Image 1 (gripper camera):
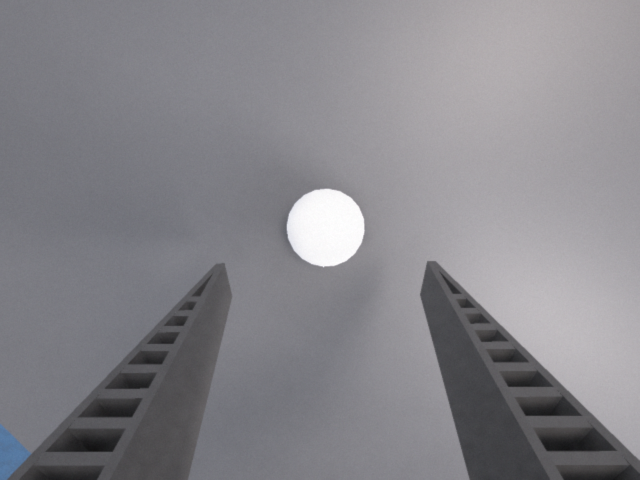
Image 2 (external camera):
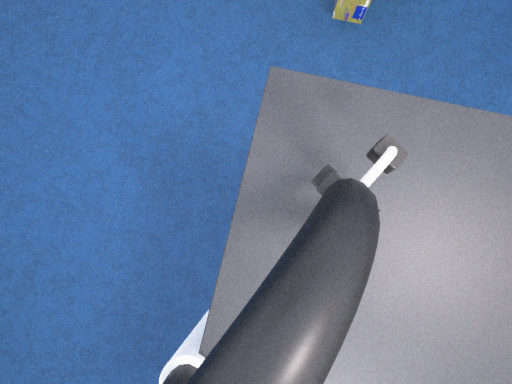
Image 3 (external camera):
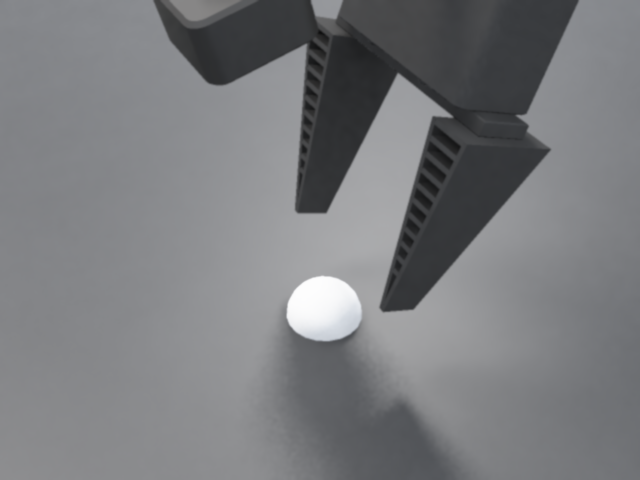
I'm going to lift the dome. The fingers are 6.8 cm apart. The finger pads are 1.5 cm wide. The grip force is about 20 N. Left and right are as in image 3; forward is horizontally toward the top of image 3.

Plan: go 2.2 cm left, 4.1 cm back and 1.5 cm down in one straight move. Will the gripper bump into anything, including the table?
No.
